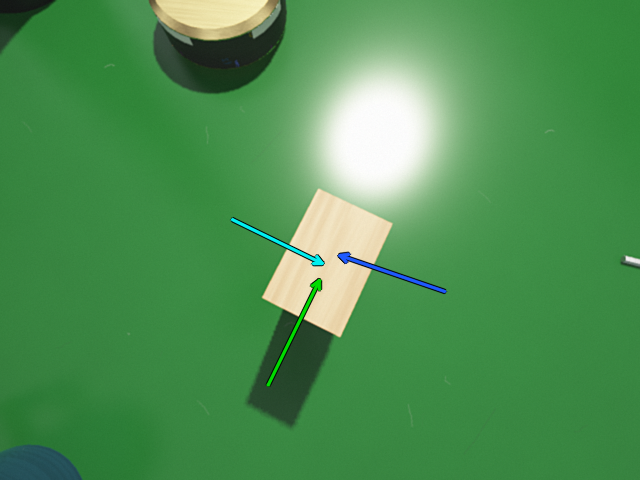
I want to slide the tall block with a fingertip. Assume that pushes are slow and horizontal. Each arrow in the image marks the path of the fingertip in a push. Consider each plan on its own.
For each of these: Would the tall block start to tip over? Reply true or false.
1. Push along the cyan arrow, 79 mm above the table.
true
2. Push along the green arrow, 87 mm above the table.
true
